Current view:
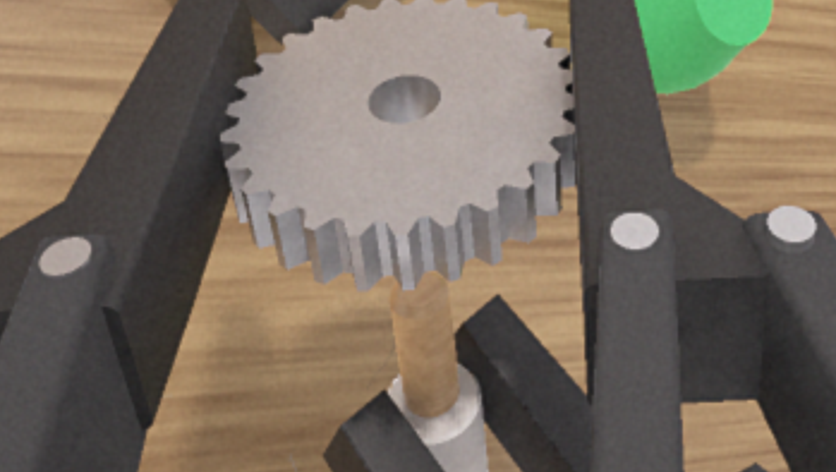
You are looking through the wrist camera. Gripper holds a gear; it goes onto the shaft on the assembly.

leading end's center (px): [410, 150]
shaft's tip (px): [418, 289]
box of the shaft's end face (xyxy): [396, 272, 440, 306]
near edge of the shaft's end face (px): [420, 306]
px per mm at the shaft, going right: 6.9
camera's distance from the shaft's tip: 17.7 cm
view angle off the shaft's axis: 41.6°
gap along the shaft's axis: 31.6 mm
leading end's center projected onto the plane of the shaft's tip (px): [431, 316]
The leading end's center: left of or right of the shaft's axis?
right
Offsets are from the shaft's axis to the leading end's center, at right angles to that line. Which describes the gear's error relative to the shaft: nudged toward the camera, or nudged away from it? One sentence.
It's nudged toward the camera.
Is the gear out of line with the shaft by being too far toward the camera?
Yes
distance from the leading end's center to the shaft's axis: 5.4 mm
